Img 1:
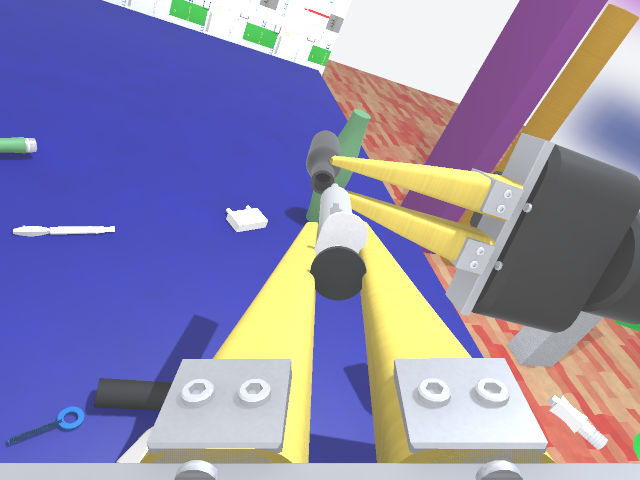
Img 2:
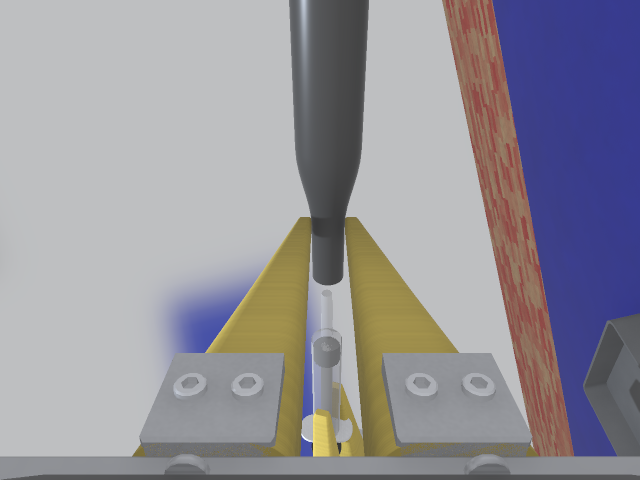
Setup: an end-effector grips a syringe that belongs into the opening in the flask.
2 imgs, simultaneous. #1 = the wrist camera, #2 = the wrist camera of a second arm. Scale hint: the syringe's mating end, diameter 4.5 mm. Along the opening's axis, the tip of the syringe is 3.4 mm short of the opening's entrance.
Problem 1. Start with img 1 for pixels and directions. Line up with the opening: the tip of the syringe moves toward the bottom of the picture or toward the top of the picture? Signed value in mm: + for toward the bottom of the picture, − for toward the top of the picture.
-2

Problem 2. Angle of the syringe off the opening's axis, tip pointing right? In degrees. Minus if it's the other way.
0

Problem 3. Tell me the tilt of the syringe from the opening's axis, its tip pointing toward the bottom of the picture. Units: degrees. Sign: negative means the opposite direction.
0
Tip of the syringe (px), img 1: (334, 187)
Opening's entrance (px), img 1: (322, 182)
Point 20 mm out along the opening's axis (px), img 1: (321, 192)
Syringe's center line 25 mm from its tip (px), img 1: (335, 201)
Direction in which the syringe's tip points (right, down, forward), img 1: [0.01, -0.31, 0.95]
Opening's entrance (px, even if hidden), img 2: (327, 275)
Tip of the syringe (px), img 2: (326, 293)
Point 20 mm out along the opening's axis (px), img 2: (327, 315)
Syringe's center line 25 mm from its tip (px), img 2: (326, 341)
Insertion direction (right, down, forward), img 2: [0.00, -0.81, -0.58]
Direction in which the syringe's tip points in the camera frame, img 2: [0.00, -0.81, -0.58]
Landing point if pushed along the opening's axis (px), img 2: (326, 285)
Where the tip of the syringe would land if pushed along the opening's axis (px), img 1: (334, 185)
